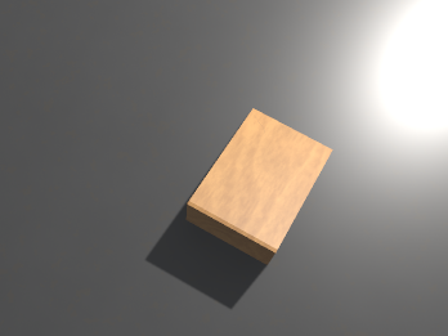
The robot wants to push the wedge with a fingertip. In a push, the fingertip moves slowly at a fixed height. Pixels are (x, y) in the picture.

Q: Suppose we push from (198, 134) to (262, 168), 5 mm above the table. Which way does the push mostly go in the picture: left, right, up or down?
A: right

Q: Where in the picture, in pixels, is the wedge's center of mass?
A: (253, 194)

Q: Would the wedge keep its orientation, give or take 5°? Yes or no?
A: No
